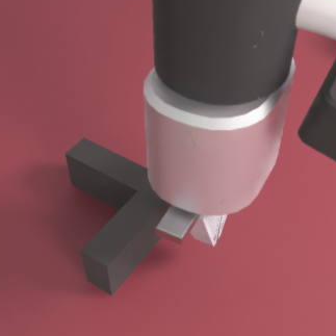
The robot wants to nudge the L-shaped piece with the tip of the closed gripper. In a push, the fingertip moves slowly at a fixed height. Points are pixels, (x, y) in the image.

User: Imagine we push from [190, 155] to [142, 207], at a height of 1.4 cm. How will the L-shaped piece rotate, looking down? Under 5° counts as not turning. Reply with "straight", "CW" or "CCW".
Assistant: CW
